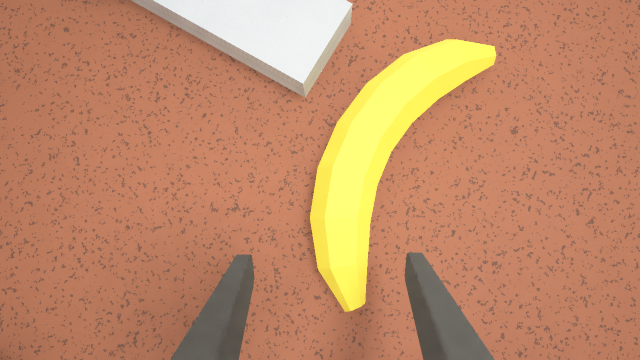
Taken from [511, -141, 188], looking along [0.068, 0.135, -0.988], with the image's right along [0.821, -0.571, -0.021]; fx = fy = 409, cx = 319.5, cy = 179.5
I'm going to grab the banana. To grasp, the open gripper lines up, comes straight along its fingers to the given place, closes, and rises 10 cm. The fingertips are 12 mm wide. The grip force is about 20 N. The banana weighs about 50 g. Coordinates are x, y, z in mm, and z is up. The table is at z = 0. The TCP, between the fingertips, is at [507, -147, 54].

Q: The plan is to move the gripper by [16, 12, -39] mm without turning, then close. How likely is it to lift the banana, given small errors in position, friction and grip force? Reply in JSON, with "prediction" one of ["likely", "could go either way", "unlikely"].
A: {"prediction": "could go either way"}
